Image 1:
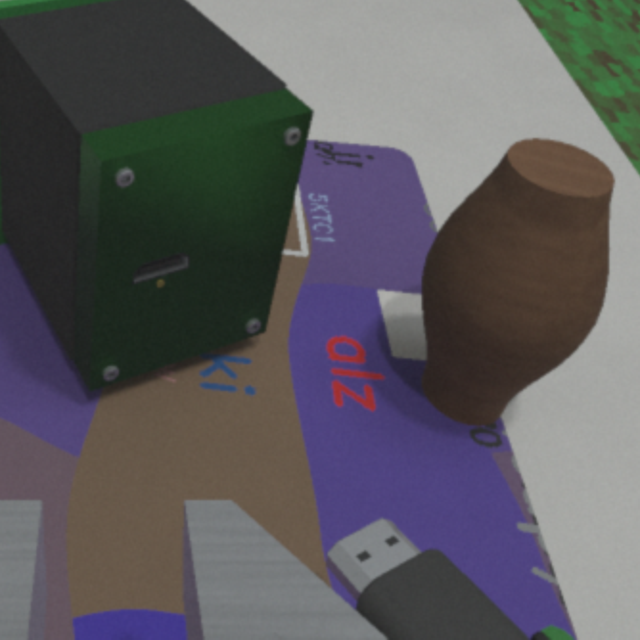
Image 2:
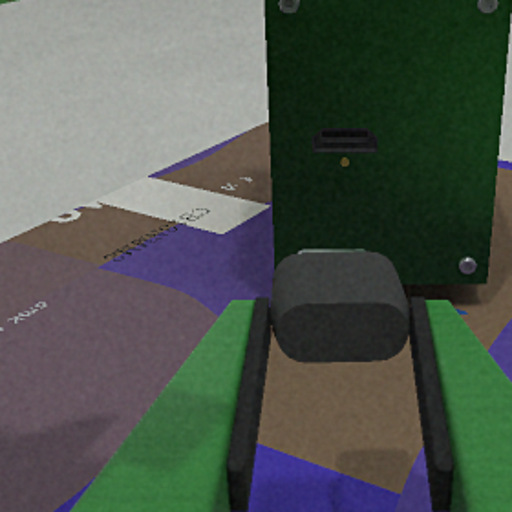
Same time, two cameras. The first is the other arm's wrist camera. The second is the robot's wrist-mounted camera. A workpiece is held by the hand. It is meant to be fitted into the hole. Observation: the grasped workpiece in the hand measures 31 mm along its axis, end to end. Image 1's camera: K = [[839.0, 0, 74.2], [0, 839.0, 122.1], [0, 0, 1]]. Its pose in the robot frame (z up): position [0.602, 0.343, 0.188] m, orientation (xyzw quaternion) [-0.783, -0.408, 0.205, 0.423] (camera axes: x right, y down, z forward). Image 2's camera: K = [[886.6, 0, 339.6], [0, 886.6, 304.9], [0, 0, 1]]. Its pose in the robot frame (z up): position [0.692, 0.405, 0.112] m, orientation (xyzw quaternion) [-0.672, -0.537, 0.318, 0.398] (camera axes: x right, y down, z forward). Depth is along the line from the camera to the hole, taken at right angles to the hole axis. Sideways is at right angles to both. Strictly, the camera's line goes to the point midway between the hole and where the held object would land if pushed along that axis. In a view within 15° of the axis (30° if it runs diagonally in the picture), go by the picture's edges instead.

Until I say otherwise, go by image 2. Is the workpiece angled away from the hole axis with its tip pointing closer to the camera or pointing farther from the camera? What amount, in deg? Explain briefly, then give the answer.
If it were straight, the workpiece would be seen about 26° from end-on
It's seen about 17° from end-on
Its back end leans 26 - 17 = 9° closer to the camera, so its tip points farther from the camera
Answer: 9 degrees farther
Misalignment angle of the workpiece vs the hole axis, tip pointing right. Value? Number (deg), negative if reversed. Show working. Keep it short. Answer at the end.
Tip at (332, 262)
30 mm back along its center line: (342, 329)
If it were straight, that would be at (330, 364)
The difference has a component of 11.5 px right
At about 7.79 px/mm, that's 11.5 / 7.79 = 1.5 mm
Its back end leans asin(1.5 / 30) = 3° that way, so its tip points left
Answer: -3
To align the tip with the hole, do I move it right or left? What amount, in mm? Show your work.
Tip at (332, 262), hole at (345, 140)
Gap along the axis ≈ 75.1 mm
Pushed straight in, it lands at (334, 121)
Its miss has a component of 10.1 px left
Scale that way ≈ 4.26 px/mm
Offset = 10.1 / 4.26 = 2.4 mm
Answer: 2.4 mm right
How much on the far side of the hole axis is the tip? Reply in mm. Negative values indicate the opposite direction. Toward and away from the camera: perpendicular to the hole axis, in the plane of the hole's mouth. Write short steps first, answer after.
Image 2: tip at (332, 262), hole at (345, 140)
Image 1: tip at (358, 538), hole at (161, 267)
Let g be the gap along the axis, d the offset away from image 2's camera, and s the offset to the right in image 2
s ≈ -2.4 mm
In image 2 it looks 19.1 mm out along the axis: 0.31 g + 0.95 d + 0.02 s = 19.1
In image 1 it looks 55.9 mm out along the axis: 0.79 g + 0.54 d + 0.3 s = 55.9
Solving: g = 74.5 mm, d = -4.2 mm
Answer: -4.2
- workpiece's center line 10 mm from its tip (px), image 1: (402, 586)
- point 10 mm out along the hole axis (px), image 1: (181, 295)
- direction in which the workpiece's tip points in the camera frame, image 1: [-0.43, -0.37, 0.82]
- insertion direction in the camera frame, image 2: [0.00, -0.48, 0.88]
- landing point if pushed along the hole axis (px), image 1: (154, 255)
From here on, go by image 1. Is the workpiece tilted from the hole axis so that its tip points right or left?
left
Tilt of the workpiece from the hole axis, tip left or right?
left
